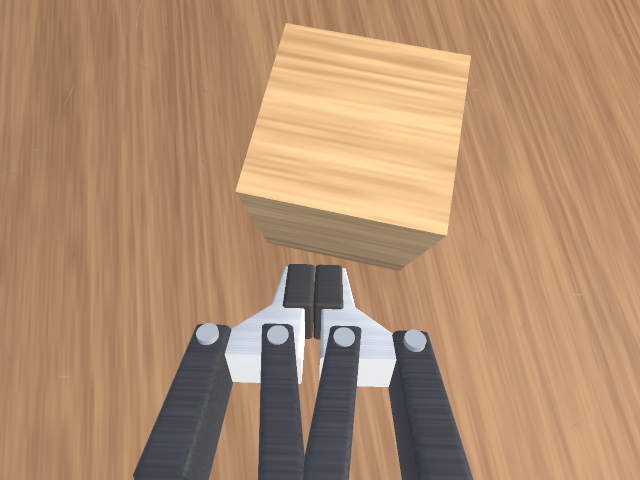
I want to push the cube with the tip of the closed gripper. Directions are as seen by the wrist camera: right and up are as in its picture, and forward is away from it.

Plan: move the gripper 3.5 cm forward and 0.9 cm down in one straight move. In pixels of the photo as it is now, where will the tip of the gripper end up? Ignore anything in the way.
[316, 294]

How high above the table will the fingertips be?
2.0 cm

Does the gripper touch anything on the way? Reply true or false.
false
